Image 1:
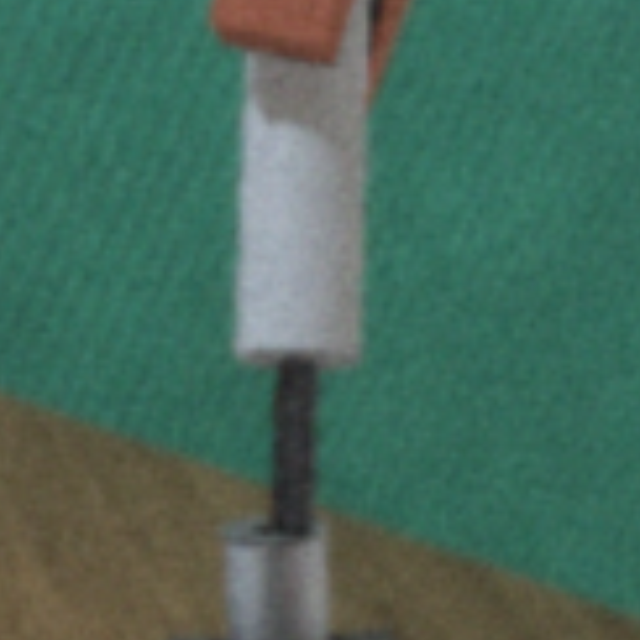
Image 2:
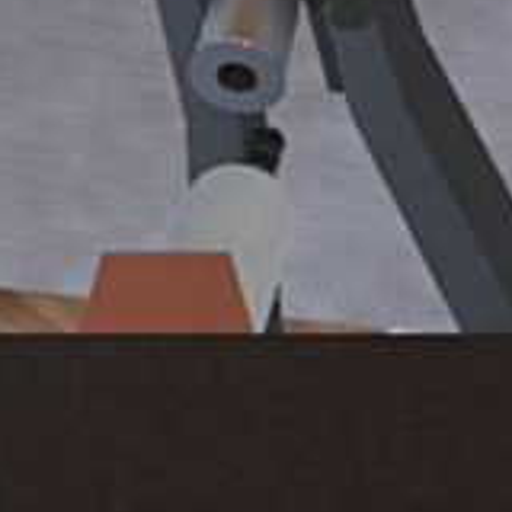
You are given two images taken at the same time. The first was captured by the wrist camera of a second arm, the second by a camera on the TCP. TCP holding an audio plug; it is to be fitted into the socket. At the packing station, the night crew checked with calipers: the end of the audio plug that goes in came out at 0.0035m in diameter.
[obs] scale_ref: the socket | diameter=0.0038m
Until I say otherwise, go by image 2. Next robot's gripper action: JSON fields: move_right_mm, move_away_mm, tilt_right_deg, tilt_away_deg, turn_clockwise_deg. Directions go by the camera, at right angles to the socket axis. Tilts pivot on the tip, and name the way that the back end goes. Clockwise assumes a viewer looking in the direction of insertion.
{"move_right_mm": -4.0, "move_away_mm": -5.8, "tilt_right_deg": 4, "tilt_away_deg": 20, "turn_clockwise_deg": 0}
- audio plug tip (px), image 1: [292, 536]
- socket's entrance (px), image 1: [273, 529]
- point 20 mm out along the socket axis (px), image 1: [263, 282]
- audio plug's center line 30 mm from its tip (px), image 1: [303, 159]
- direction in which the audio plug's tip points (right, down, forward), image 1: [-0.02, 1.00, -0.10]
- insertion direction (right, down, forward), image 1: [0.02, 0.97, 0.25]
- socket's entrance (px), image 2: [237, 77]
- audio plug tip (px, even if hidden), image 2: [267, 140]
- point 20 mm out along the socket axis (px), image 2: [191, 250]
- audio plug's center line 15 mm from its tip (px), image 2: [237, 220]
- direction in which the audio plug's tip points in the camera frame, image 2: [0.22, -0.45, 0.87]
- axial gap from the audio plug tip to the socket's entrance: 1 mm
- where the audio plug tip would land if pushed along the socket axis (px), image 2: [269, 131]
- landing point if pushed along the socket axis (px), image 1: [292, 550]
